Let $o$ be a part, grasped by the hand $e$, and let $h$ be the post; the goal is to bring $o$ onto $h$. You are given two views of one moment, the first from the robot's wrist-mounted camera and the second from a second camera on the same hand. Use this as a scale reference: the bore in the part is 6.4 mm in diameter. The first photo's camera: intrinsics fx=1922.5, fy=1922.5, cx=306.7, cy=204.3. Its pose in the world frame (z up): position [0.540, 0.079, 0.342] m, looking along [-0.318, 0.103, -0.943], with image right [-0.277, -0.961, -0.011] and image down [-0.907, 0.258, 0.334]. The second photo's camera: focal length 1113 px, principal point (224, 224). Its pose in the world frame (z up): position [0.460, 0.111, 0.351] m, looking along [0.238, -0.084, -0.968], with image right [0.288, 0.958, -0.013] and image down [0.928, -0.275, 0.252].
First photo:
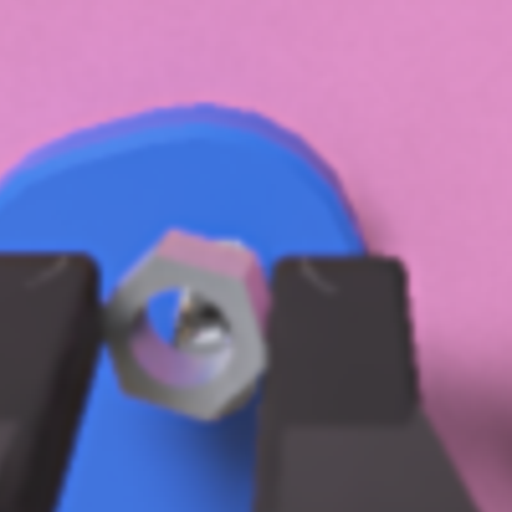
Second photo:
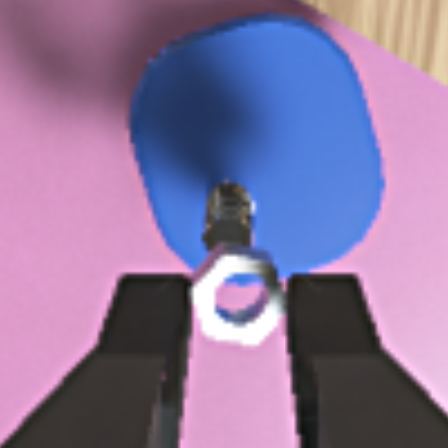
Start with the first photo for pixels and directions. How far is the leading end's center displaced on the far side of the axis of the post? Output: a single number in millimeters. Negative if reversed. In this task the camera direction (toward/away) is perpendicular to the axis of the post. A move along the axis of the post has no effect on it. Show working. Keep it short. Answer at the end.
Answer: The first photo: leading end at (197, 309), post at (211, 377)
The second photo: leading end at (234, 284), post at (228, 239)
Let g be the gap along the axis, d the offset away from the first photo's camera, and s the offset to the right in the first photo
s ≈ -1.5 mm
In the first photo it looks -4.2 mm out along the axis: 0.42 g + 0.91 d + 0.01 s = -4.2
In the second photo it looks 5.2 mm out along the axis: 0.27 g - 0.96 d - 0.11 s = 5.2
Solving: g = 0.9 mm, d = -5.0 mm
Answer: -5.0
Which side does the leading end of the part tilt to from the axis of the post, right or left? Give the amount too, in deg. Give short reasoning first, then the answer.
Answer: Leading end at (197, 309)
10 mm back along its center line: (164, 368)
If it were straight, that would be at (186, 374)
The difference has a component of 22.6 px left
At about 17.11 px/mm, that's 22.6 / 17.11 = 1.3 mm
Its tail end leans asin(1.3 / 10) = 7° that way, so its leading end points right
Answer: right, 7°
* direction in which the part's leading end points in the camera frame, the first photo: [0.14, -0.30, 0.94]
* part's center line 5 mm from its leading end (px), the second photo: (240, 299)
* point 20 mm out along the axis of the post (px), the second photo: (226, 293)
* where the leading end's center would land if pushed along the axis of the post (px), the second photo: (234, 282)
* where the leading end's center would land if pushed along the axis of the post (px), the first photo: (198, 304)
